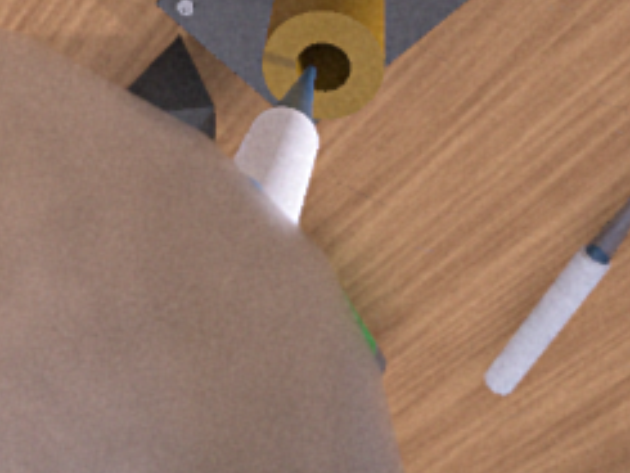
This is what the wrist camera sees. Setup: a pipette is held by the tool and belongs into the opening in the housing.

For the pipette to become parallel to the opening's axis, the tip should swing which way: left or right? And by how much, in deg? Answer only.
left, 3.5°
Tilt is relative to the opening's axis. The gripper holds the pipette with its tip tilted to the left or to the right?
The tip is tilted to the right.
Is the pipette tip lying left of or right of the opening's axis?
left
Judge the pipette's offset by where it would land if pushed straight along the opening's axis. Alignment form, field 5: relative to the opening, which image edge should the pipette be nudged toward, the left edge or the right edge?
Right edge
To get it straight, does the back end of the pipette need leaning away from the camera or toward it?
Away from the camera
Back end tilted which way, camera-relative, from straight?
Toward the camera.
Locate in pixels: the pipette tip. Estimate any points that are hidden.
[310, 69]
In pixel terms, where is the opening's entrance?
[323, 67]
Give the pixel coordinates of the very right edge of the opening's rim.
[350, 70]
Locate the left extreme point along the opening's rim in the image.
[295, 64]
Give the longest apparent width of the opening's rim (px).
56 px
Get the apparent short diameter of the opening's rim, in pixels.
49 px
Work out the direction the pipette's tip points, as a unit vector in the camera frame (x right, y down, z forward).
[0.06, -0.42, 0.90]
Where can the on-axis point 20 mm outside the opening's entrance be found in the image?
[317, 123]
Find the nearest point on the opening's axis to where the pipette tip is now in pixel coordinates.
[323, 68]
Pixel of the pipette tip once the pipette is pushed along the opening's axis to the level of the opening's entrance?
[310, 68]
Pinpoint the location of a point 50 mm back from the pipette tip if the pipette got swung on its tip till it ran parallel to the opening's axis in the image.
[291, 229]
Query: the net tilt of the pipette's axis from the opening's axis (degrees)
15.9°
